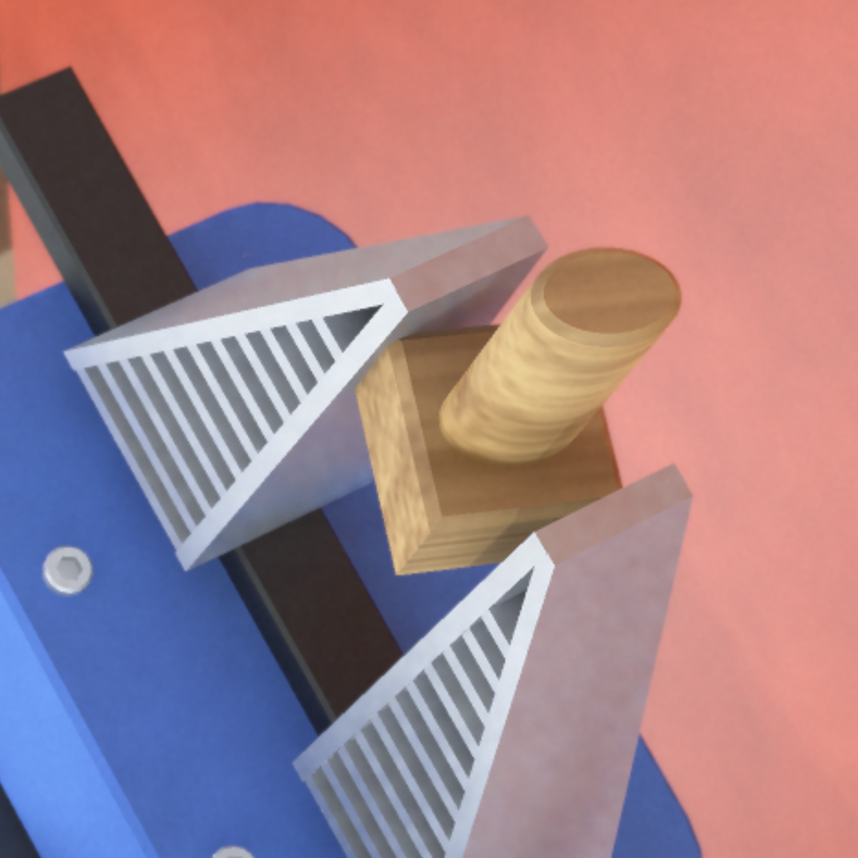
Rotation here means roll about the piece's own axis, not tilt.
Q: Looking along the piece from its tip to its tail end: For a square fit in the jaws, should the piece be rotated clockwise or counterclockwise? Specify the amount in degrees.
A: Counterclockwise, 18°
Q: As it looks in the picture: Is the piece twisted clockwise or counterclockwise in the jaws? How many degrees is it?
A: Clockwise, 18°
